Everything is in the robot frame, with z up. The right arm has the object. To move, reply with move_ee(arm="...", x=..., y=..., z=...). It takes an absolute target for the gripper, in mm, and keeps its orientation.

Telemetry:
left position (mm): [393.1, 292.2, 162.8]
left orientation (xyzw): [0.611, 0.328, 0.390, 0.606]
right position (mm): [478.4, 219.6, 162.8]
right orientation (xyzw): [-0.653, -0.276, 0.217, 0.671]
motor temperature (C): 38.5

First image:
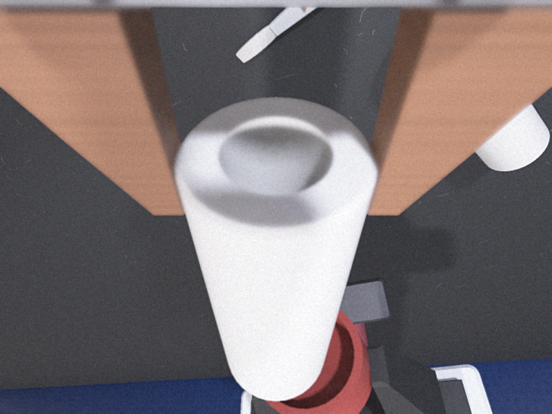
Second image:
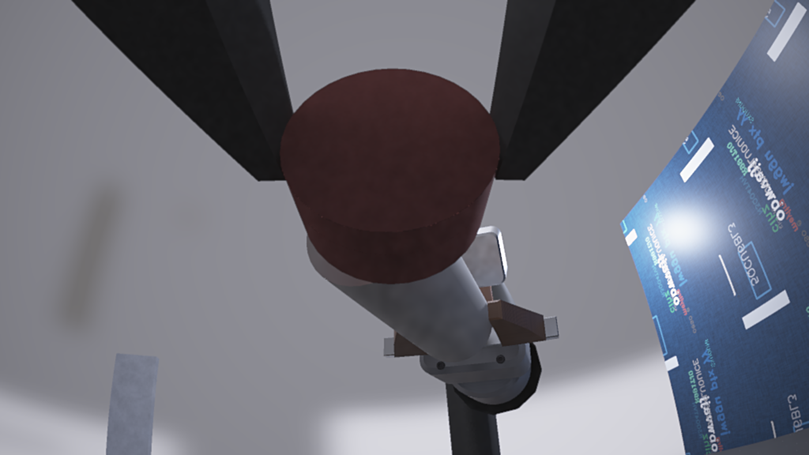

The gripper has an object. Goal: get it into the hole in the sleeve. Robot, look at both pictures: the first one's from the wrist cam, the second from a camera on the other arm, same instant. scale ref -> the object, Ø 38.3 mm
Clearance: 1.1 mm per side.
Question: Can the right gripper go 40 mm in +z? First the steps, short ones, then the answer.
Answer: Now at [478.4, 219.6, 162.8]
Move by [0.0, 0.0, 40.0]
x: 478.4 + 0.0 = 478.4
y: 219.6 + 0.0 = 219.6
z: 162.8 + 40.0 = 202.8
Answer: move_ee(arm="right", x=478.4, y=219.6, z=202.8)
